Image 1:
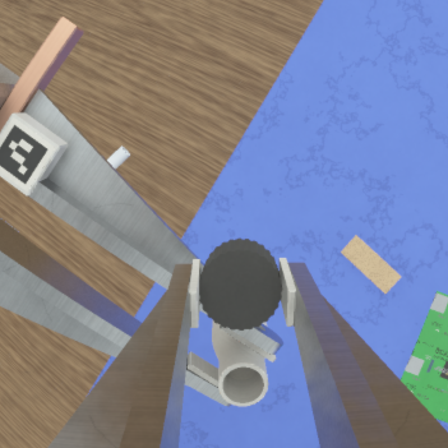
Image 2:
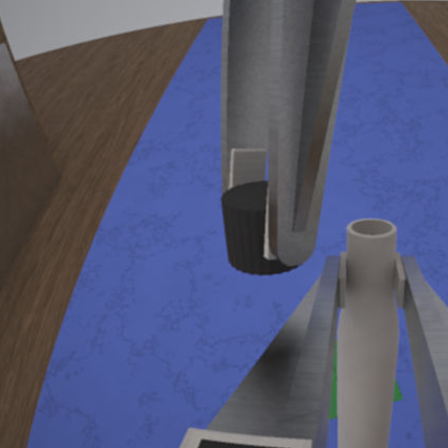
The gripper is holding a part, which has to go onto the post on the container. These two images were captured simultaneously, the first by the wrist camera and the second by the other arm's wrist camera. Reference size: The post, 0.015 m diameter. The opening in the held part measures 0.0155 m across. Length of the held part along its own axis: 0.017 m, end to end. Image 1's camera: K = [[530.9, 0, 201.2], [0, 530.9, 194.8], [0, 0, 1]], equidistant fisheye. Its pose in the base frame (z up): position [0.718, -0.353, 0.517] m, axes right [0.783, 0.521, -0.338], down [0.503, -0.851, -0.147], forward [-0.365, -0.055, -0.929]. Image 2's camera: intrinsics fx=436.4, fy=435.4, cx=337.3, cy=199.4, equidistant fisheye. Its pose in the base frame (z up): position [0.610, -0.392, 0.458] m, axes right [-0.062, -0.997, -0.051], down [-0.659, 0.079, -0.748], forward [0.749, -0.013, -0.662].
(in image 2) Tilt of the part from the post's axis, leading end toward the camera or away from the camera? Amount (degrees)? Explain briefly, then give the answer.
Leading end at (268, 254)
10 mm back along its center line: (265, 219)
If it were straight, that would be at (265, 218)
The difference has a component of 0.7 px toward the camera
At about 1.53 px/mm, that's 0.7 / 1.53 = 0.5 mm
Its back end leans asin(0.5 / 10) = 3° that way, so its leading end points away from the camera
Answer: Away, 3°

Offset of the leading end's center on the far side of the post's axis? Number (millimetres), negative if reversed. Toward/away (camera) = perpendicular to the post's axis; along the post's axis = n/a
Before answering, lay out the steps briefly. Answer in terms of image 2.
Image 2: leading end at (268, 254), post at (371, 227)
Image 1: leading end at (240, 275), post at (243, 385)
Let g be the gap along the axis, d the offset away from image 2's camera, and s the offset to the right in image 2
s ≈ -28.7 mm
In image 2 it looks -7.9 mm out along the axis: 0.93 g + 0.38 d + 0.04 s = -7.9
In image 1 it looks 1.3 mm across the axis (right is positive): 0.81 d - 0.59 s = 1.3
Solving: g = 0.6 mm, d = -19.3 mm
Answer: -19.3
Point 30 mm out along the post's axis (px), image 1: (246, 439)
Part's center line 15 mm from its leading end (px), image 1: (240, 289)
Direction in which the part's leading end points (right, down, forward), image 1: [0.08, -0.09, 0.99]
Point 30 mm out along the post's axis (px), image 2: (373, 127)
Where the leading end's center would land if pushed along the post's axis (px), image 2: (268, 257)
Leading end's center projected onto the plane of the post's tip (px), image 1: (240, 274)

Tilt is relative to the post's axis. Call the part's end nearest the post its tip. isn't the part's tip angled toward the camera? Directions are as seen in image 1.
no

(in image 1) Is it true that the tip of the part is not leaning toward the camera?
Yes
